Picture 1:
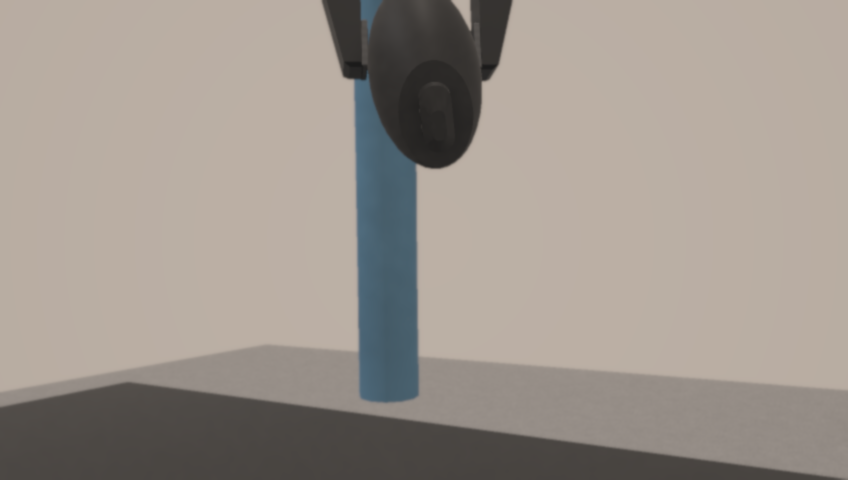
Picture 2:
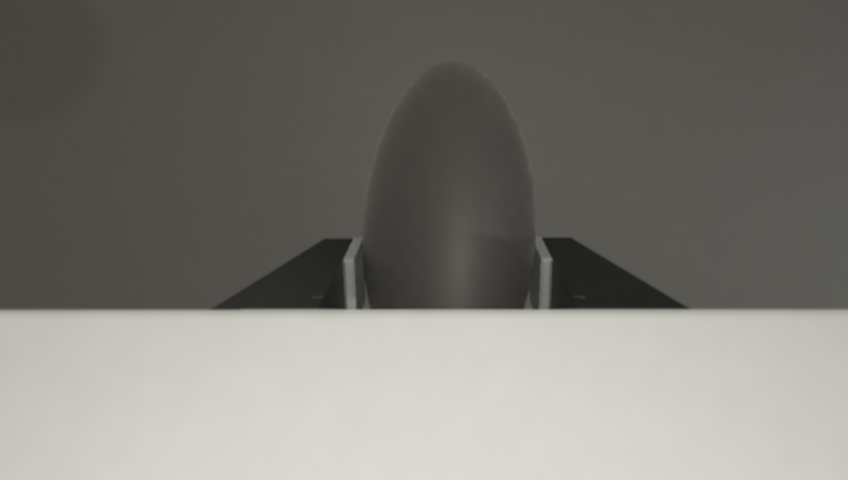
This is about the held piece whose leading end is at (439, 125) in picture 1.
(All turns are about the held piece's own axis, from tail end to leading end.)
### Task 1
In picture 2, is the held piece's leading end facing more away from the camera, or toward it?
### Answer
Away

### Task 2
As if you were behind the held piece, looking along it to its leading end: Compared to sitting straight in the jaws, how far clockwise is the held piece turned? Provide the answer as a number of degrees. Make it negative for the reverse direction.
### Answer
10.4

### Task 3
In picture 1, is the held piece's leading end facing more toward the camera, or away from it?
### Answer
Toward
